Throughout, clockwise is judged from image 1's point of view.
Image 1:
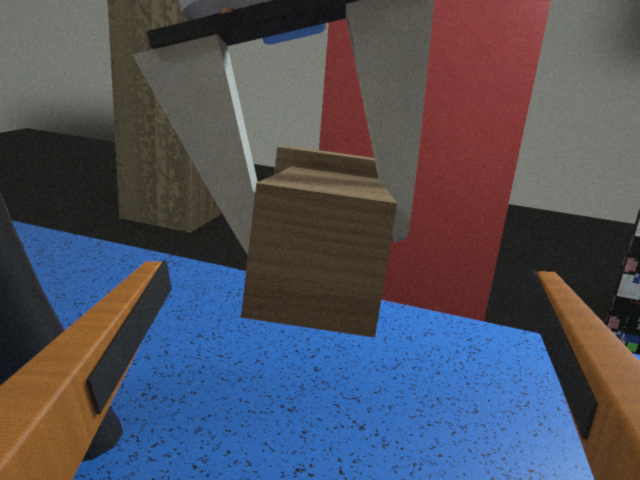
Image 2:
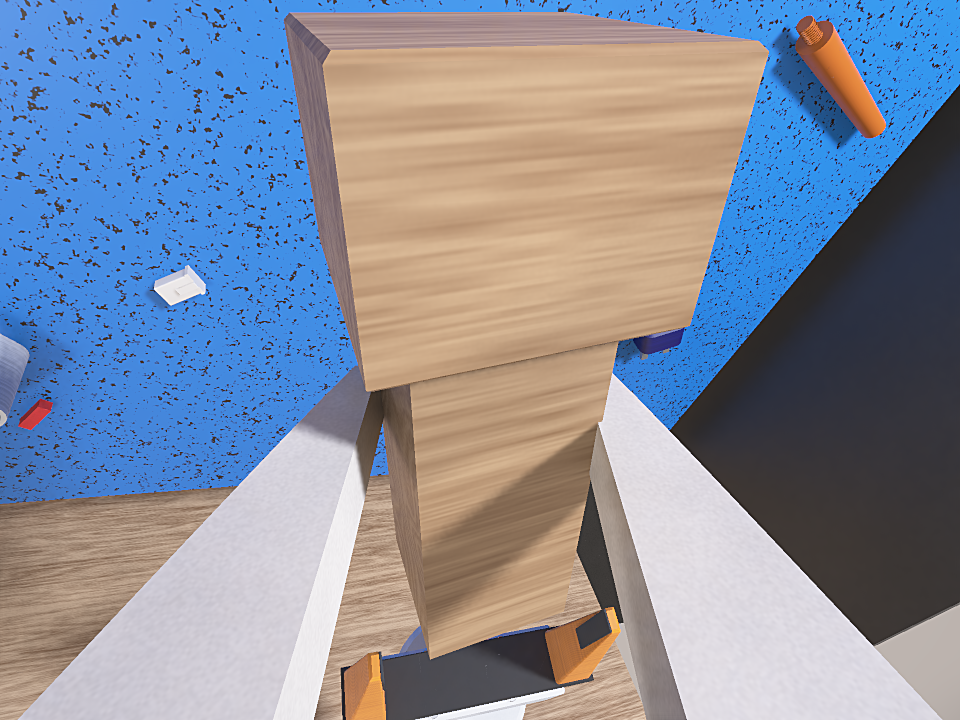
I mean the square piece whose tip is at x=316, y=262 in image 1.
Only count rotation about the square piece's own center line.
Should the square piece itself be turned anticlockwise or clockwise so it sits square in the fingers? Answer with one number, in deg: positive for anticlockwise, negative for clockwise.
20
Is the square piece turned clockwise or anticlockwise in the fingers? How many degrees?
clockwise, 20°
